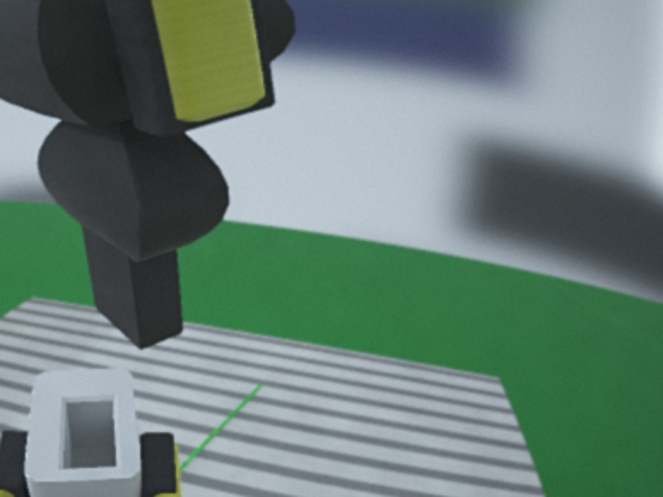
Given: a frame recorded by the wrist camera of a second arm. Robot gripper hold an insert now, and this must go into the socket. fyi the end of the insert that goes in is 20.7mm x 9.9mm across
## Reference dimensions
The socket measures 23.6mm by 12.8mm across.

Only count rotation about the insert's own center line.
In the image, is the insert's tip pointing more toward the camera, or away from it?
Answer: away
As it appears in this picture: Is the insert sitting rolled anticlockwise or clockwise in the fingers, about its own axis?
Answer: anticlockwise
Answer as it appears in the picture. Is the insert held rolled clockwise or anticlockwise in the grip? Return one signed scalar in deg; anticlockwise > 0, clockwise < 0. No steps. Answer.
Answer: 4.2
